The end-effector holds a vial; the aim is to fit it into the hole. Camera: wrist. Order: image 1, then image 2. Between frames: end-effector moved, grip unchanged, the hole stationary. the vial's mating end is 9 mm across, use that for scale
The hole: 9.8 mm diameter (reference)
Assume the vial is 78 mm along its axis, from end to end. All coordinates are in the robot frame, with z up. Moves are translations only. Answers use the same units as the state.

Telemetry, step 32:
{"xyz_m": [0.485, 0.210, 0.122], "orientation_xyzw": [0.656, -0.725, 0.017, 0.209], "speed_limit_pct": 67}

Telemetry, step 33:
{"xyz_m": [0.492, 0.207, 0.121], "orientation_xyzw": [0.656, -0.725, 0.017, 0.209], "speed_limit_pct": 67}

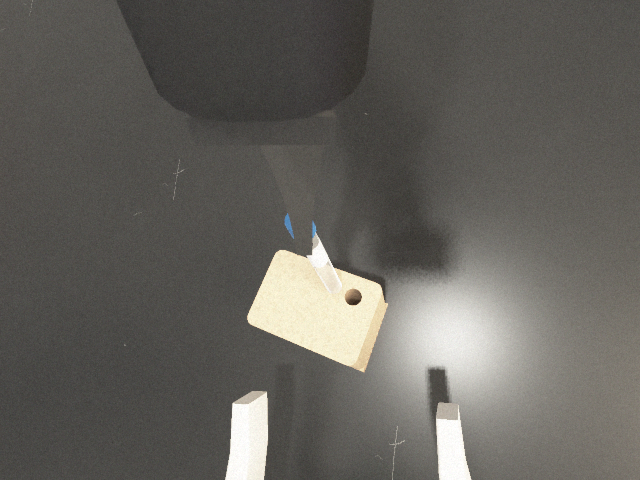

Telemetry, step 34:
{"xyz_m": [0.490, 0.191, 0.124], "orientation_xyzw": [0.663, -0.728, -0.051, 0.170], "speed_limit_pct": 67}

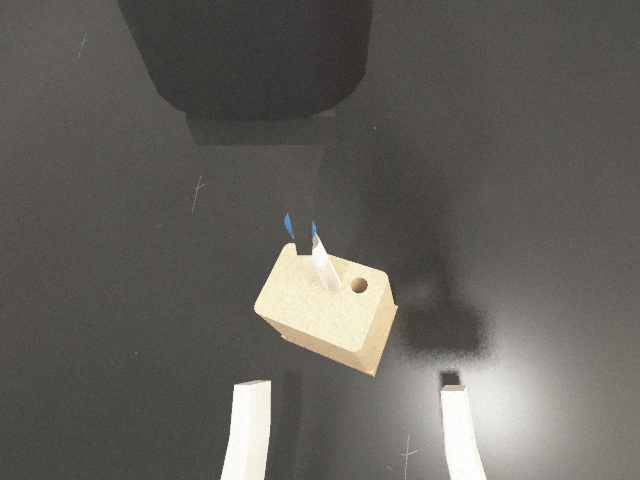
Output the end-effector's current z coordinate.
0.124

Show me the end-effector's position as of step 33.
[0.492, 0.207, 0.121]

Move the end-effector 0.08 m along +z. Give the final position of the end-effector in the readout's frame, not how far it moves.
[0.490, 0.191, 0.204]
